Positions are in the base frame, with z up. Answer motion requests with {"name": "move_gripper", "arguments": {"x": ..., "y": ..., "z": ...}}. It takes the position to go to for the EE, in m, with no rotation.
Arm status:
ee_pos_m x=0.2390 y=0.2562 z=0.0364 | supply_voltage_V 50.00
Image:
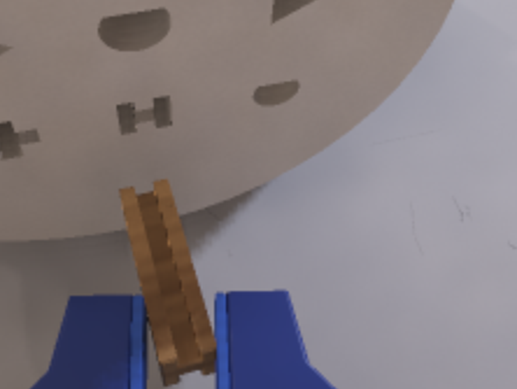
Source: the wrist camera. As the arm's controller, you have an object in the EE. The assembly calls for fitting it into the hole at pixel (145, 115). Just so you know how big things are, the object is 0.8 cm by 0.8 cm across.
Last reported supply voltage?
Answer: 50.00 V
